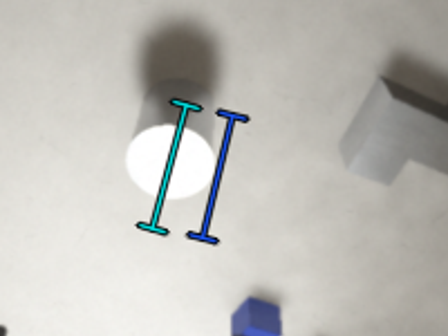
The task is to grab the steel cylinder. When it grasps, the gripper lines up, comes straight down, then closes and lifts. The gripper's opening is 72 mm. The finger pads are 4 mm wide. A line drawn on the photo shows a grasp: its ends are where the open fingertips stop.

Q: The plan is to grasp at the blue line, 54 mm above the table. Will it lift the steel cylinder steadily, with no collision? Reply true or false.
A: false
